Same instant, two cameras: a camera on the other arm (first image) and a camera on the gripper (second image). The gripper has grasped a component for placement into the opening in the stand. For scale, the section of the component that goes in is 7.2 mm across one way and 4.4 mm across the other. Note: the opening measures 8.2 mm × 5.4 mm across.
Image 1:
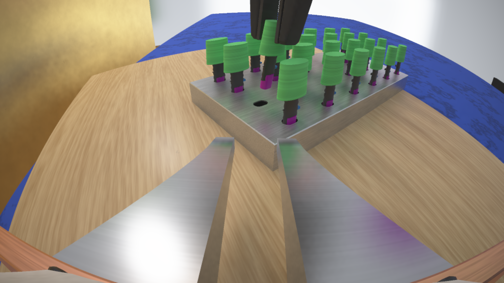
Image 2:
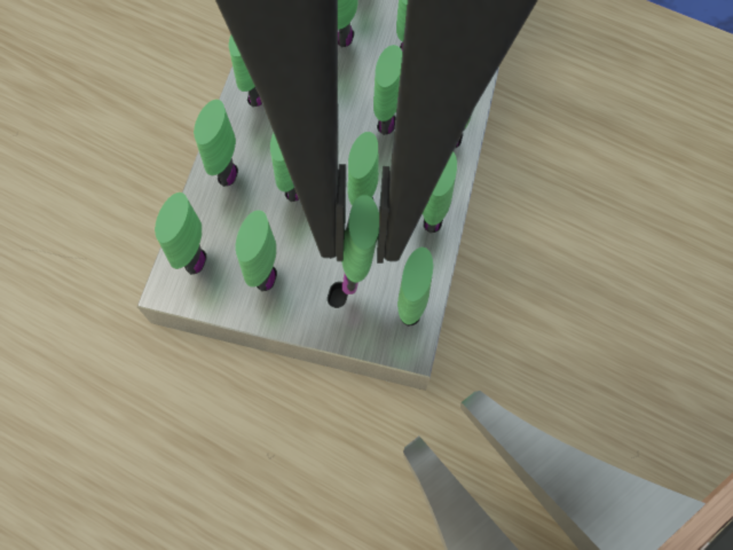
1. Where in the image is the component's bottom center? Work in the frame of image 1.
(265, 87)

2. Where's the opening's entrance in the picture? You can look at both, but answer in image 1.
(260, 103)

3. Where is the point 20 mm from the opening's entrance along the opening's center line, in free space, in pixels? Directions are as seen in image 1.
(260, 70)

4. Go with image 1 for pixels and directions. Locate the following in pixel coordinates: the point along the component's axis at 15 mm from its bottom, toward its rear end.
(270, 60)

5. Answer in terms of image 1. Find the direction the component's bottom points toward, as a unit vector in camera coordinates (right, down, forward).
[-0.14, 0.77, 0.62]

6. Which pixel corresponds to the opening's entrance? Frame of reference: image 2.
(338, 294)

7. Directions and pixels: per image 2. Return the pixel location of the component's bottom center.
(349, 284)

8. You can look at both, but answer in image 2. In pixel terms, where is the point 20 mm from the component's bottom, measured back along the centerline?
(357, 251)

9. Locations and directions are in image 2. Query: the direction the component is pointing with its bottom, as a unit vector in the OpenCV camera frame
[-0.12, 0.45, 0.88]

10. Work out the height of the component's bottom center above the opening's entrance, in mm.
11.4

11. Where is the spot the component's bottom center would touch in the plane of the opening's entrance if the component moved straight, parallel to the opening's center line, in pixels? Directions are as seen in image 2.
(350, 297)

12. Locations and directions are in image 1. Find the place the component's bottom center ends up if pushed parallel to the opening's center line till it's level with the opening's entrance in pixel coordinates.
(265, 106)

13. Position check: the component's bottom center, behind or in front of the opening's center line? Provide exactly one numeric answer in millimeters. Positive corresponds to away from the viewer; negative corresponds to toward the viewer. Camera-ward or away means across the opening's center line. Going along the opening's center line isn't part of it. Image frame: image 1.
-3.2

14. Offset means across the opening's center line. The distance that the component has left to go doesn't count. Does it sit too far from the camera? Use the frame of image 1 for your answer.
No.

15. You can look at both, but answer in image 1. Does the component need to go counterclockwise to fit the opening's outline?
No

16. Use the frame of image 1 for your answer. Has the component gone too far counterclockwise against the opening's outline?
Yes

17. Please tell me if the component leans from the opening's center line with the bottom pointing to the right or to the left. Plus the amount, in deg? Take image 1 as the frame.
9° left

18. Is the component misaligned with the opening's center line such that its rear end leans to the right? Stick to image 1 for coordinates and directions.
yes

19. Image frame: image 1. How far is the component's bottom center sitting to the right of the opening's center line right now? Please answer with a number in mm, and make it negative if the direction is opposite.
2.6

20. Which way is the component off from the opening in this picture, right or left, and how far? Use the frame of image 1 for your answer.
Right, 2.6 mm
